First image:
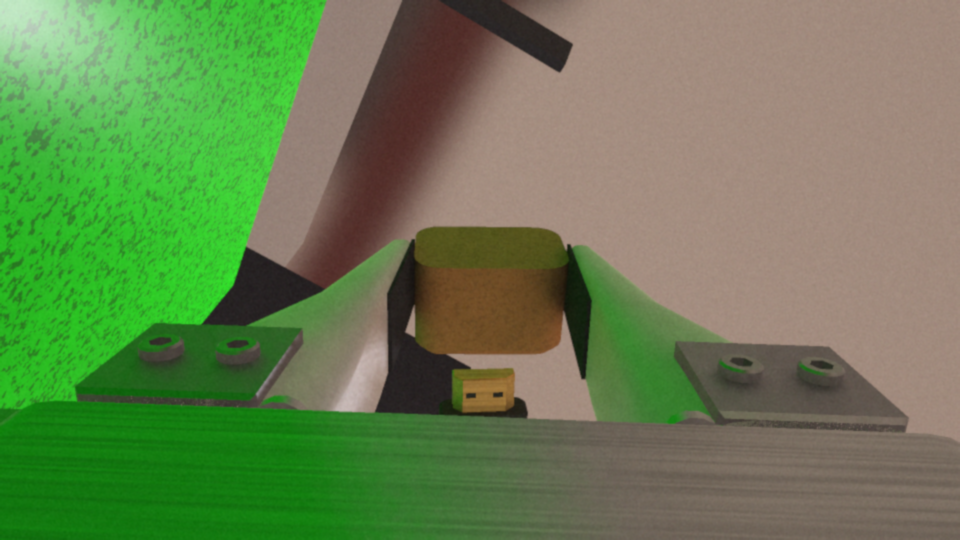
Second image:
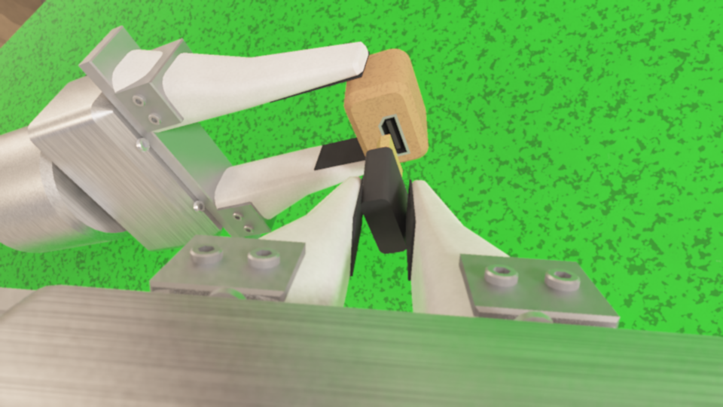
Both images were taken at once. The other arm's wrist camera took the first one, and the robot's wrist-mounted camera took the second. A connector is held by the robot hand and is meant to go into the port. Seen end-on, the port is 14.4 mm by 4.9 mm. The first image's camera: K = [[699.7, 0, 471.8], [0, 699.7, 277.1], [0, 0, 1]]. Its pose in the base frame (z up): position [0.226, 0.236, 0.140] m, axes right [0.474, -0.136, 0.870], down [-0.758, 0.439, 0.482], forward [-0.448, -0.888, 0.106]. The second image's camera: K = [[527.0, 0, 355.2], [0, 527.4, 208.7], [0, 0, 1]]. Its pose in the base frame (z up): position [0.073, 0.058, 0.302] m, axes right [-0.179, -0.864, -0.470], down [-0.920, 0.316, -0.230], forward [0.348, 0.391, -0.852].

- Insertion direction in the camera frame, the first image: [0.03, -0.89, -0.45]
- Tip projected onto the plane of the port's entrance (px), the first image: (485, 332)
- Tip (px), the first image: (483, 373)
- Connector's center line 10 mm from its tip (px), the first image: (483, 410)
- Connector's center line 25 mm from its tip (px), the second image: (384, 214)
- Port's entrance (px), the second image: (393, 136)
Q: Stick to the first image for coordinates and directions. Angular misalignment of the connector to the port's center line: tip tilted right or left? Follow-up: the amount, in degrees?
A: Left, 1.2 degrees
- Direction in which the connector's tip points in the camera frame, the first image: [0.01, -0.91, -0.42]
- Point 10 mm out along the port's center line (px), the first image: (473, 368)
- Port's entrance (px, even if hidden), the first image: (474, 330)
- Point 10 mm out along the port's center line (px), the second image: (393, 157)
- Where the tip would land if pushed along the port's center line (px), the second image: (389, 131)
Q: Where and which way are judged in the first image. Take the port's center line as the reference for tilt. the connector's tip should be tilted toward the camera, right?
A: yes
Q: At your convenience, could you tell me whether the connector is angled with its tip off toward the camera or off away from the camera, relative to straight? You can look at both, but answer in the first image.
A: Away
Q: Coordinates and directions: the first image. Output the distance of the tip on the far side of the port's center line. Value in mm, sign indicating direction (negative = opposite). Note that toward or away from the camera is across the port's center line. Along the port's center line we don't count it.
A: -0.4
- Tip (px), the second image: (389, 153)
